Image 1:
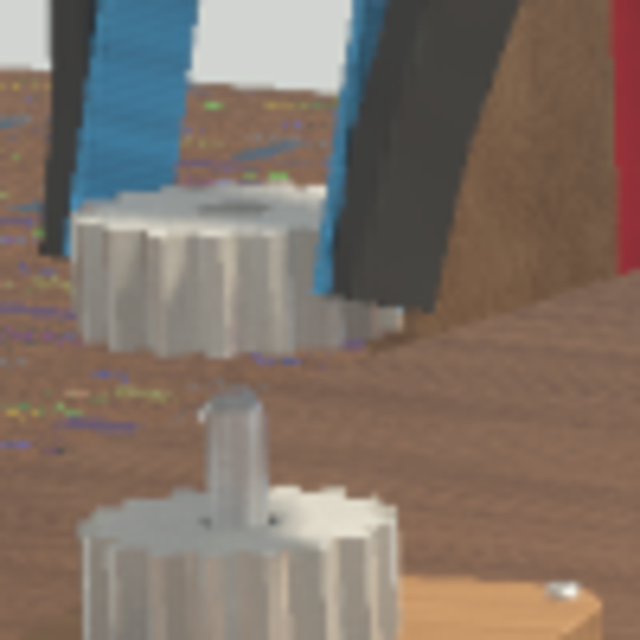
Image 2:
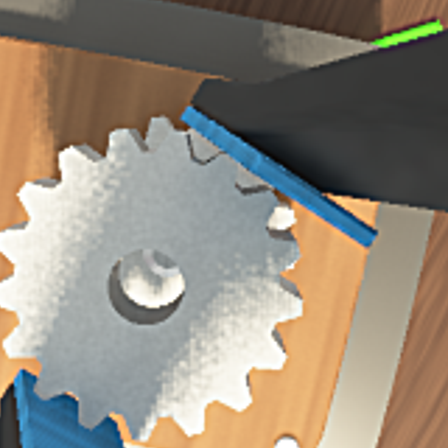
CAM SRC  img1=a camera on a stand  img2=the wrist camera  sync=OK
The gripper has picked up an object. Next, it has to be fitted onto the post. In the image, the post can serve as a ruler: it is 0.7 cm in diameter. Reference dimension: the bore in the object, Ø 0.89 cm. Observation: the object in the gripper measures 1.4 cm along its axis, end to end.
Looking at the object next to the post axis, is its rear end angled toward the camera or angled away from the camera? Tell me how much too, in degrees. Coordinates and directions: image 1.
0.0 degrees
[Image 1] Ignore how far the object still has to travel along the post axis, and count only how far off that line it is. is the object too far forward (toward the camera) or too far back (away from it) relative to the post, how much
too far forward, 1.8 mm
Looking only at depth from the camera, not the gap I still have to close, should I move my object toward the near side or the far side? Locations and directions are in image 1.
Toward the far side.
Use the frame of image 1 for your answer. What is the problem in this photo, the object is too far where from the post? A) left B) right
B
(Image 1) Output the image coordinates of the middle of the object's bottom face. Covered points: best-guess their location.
(239, 326)
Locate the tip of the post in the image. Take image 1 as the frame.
(232, 396)
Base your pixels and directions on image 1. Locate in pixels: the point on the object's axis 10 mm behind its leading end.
(235, 241)
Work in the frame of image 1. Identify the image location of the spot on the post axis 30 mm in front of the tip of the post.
(219, 140)
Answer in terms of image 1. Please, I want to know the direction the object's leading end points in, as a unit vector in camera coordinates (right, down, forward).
[-0.01, 0.96, 0.27]
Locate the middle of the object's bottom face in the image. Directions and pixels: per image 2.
(153, 272)
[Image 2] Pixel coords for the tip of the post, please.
(168, 252)
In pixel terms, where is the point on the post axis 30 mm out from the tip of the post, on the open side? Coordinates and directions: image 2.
(154, 283)
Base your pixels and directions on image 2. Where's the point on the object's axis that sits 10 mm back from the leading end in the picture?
(147, 283)
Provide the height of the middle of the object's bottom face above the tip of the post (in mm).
8.6 mm
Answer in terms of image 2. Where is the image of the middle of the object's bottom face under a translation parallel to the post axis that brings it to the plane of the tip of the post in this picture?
(157, 263)
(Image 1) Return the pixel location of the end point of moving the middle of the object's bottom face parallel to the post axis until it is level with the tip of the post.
(243, 398)
